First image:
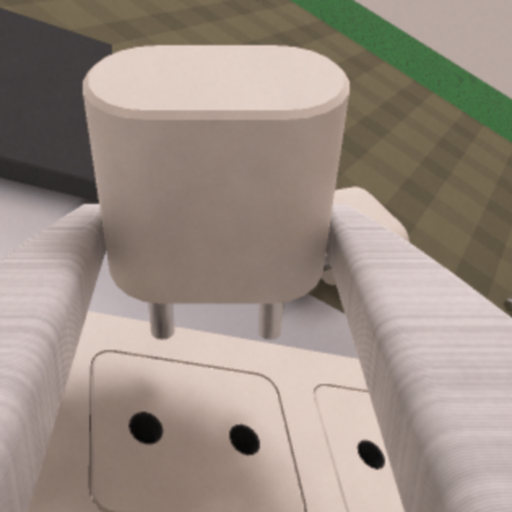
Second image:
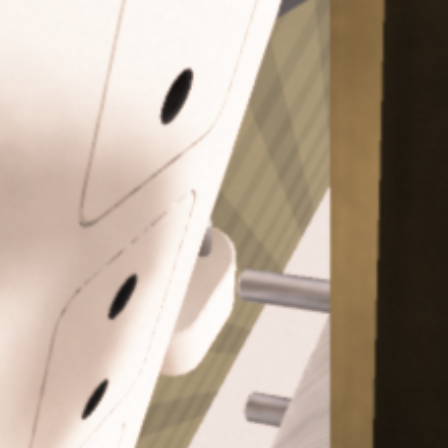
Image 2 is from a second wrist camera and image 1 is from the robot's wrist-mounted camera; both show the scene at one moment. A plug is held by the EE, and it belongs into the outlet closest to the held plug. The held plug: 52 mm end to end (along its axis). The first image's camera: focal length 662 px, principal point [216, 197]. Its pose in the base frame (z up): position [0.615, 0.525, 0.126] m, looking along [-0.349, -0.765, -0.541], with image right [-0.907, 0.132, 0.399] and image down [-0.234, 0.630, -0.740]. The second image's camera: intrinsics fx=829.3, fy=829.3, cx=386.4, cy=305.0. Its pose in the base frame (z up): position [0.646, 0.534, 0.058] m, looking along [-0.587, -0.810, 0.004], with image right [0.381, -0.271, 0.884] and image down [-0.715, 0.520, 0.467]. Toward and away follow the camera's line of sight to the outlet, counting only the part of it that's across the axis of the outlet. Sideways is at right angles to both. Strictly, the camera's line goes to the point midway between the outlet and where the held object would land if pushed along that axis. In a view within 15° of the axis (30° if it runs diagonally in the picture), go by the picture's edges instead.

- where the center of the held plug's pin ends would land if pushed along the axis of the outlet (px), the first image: [186, 378]
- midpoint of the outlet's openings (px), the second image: [108, 350]
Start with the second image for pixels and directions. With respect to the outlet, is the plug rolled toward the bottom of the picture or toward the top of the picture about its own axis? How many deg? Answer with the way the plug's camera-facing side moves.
8° up
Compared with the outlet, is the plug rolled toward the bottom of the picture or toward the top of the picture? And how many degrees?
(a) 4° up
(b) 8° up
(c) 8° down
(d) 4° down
b
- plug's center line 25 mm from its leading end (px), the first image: [216, 228]
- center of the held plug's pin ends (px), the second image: [245, 347]
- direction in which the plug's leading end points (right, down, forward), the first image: [0.00, 0.77, 0.64]
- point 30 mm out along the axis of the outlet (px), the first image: [272, 326]
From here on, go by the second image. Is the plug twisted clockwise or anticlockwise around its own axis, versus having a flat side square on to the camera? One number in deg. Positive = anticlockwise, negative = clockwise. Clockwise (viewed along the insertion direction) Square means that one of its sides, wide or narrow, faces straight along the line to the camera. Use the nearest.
31
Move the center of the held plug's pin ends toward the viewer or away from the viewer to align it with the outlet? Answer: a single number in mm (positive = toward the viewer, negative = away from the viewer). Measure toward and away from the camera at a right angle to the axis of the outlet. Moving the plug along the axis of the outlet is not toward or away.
7.7
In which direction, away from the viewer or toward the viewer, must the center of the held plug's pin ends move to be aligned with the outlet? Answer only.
toward
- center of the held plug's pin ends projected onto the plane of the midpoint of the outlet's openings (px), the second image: [155, 299]
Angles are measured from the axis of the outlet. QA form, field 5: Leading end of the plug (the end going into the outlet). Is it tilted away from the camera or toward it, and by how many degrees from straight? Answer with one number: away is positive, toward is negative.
17°
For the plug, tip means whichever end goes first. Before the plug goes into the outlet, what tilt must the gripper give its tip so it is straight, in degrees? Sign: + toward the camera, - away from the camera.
+17°
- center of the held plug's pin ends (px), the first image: [216, 331]
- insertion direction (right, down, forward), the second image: [-0.88, -0.47, 0.00]
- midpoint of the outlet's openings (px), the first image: [196, 433]
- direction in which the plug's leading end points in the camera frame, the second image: [-0.96, -0.14, 0.23]
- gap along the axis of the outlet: 14.1 mm
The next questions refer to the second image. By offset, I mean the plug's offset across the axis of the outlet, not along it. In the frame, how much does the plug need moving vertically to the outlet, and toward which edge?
8.7 mm, toward the bottom edge
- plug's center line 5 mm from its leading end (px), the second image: [279, 353]
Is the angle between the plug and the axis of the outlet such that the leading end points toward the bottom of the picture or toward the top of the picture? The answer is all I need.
down
